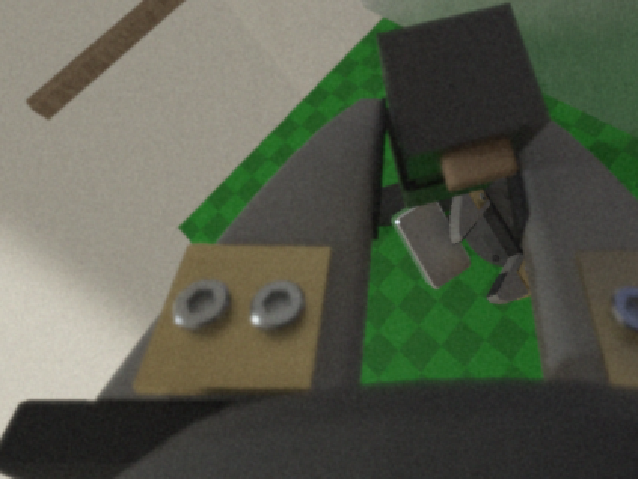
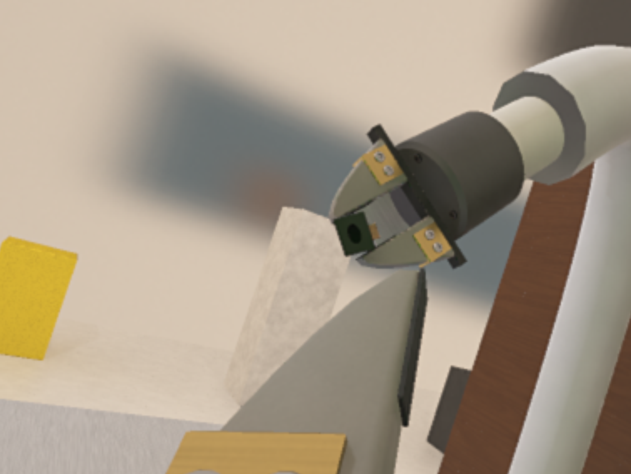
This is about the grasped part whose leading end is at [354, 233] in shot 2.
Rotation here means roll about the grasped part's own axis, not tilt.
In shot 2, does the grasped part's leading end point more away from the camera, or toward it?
Toward
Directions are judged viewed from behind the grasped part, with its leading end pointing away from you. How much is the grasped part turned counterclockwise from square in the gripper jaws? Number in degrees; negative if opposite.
16.0
